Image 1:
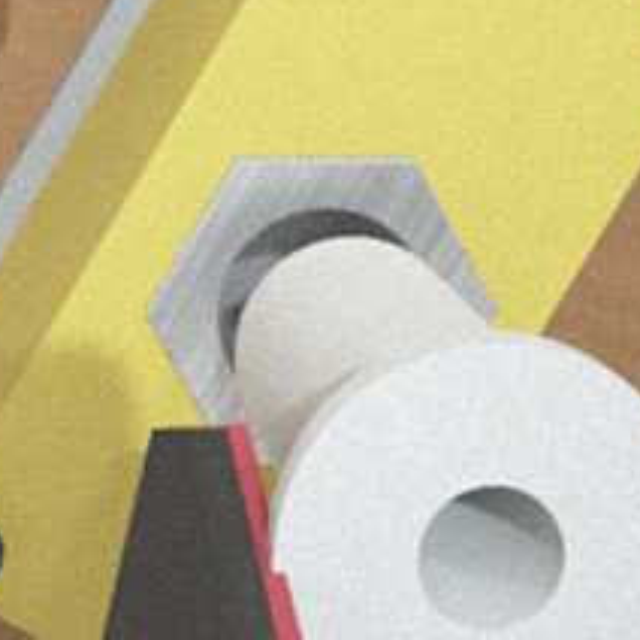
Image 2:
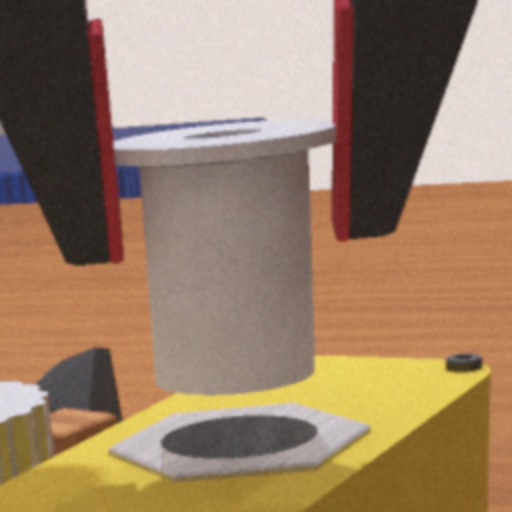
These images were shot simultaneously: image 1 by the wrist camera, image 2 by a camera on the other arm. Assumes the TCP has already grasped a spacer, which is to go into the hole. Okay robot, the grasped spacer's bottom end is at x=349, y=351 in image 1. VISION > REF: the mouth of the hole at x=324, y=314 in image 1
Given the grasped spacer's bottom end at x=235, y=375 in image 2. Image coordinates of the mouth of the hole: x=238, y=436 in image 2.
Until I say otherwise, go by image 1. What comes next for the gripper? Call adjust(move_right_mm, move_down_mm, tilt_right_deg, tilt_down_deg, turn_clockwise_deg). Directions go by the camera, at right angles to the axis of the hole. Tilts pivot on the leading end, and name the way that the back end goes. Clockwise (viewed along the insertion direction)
adjust(0.0, 0.0, 0, 0, 0)
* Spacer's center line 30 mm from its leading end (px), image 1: x=474, y=533
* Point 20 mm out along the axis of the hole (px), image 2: x=231, y=298
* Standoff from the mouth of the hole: 9.0 mm
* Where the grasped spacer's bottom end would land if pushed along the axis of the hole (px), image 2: x=238, y=435
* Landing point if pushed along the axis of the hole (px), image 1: x=324, y=314
